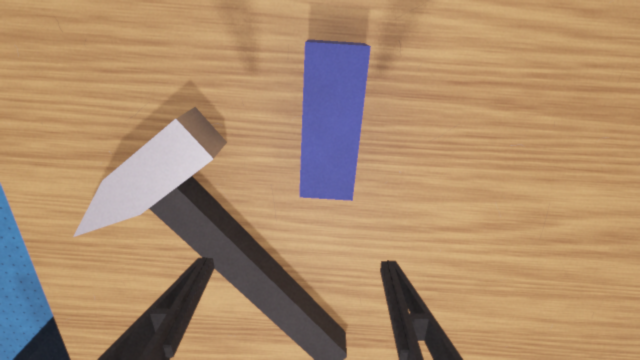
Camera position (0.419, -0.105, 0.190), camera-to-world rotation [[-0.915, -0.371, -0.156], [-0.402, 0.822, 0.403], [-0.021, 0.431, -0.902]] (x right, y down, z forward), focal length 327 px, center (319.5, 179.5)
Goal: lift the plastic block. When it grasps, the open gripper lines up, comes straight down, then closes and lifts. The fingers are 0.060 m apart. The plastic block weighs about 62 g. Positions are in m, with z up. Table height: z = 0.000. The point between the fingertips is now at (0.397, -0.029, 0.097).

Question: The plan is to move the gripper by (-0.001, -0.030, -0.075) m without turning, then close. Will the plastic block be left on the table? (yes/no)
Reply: no
